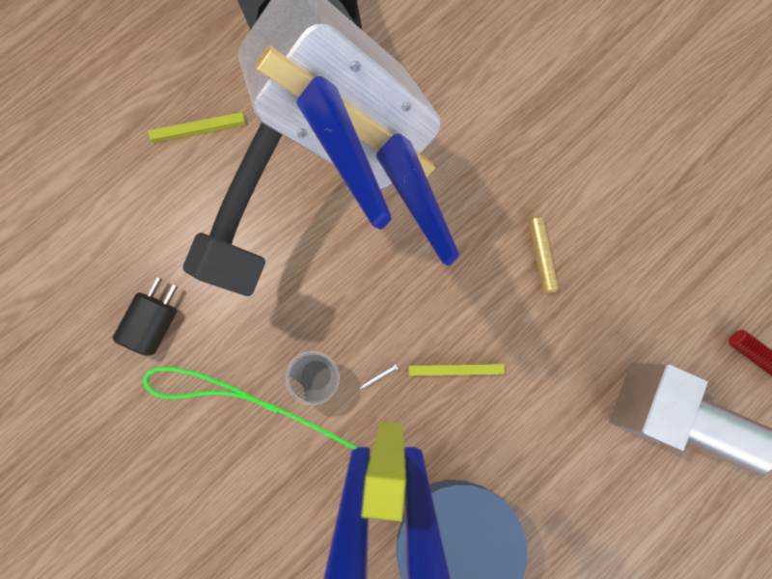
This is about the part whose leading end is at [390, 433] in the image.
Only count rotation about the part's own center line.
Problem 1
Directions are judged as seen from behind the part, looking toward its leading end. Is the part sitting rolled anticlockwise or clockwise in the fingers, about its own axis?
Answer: Clockwise
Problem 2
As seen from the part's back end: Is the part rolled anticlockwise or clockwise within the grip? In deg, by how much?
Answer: Clockwise, 6°
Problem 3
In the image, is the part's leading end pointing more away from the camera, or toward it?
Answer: Away
